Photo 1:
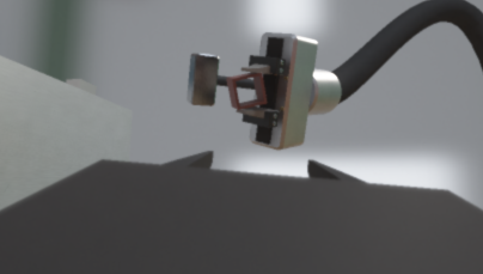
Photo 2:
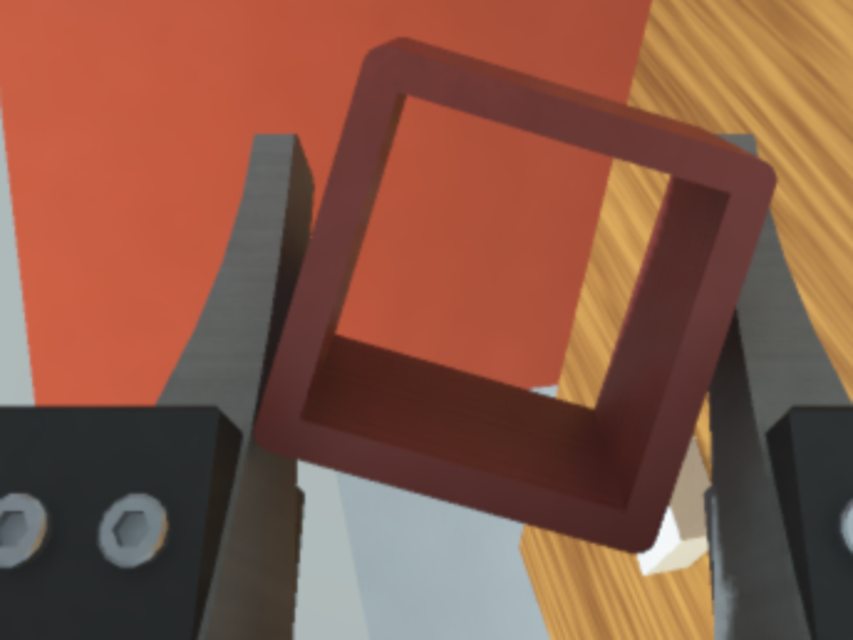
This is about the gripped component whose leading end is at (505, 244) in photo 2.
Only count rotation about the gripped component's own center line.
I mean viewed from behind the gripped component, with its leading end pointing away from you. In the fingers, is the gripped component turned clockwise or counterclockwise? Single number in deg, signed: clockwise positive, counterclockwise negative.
17
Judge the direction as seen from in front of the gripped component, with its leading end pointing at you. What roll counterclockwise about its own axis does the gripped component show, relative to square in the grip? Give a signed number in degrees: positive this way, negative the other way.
17
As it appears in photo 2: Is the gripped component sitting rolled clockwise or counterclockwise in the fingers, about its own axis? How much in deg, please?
clockwise, 17 degrees
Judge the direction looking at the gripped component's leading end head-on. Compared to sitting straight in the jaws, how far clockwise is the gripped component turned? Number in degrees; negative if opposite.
-17
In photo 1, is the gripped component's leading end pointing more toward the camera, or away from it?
toward
